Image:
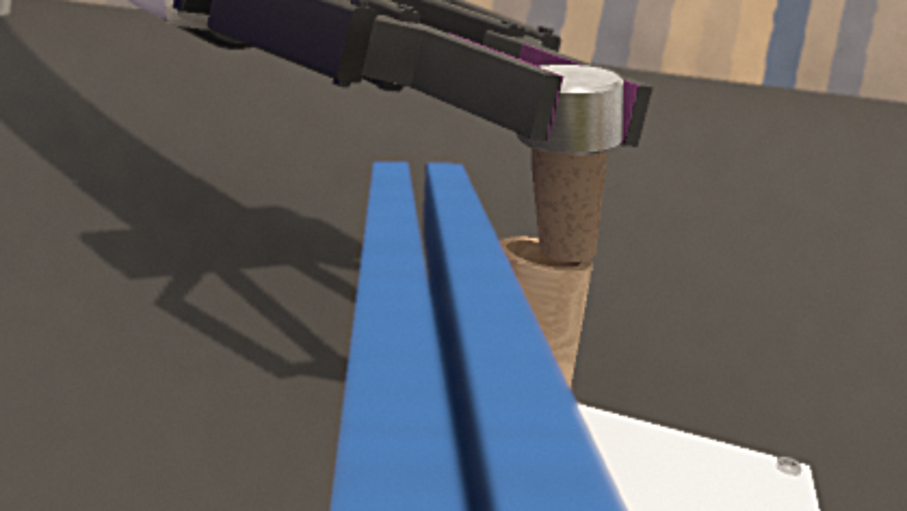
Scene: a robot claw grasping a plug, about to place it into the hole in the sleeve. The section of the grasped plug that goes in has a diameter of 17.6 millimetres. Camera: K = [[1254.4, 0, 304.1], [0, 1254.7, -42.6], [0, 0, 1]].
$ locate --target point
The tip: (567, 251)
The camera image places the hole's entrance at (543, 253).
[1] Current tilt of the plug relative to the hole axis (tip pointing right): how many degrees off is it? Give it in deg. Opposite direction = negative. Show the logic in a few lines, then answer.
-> Tip at (567, 251)
30 mm back along its center line: (569, 131)
If it were straight, that would be at (589, 131)
The difference has a component of 19.7 px left
At about 4.3 px/mm, that's 19.7 / 4.3 = 4.6 mm
Its back end leans asin(4.6 / 30) = 9° that way, so its tip points right
So: +9
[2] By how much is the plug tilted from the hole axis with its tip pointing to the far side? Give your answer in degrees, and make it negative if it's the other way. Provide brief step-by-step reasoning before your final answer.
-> If it were straight, the plug would be seen about 73° from end-on
It's seen about 69° from end-on
Its back end leans 73 - 69 = 4° to the near side, so its tip points to the far side
So: +4
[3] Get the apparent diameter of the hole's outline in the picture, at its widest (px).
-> 76
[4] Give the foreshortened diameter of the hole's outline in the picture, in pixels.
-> 22
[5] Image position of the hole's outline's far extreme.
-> (546, 243)
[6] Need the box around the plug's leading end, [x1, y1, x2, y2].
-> [539, 241, 595, 261]
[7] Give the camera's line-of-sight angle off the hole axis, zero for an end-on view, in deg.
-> 73
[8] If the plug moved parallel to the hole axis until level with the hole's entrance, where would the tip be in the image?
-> (566, 260)
